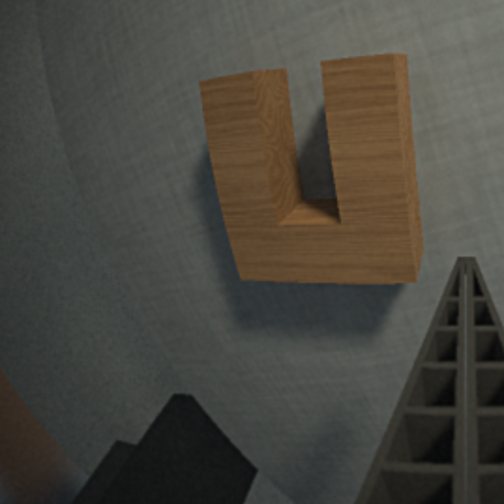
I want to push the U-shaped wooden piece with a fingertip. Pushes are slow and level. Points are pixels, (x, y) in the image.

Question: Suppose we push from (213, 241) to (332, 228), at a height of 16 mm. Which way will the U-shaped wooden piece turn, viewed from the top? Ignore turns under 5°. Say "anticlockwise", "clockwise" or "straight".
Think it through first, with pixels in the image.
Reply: In the image, it goes mostly right.
The center of mass is at (316, 181).
The push's line passes below the center of mass.
Pushing right, below the center of mass, turns it counterclockwise.
Answer: anticlockwise
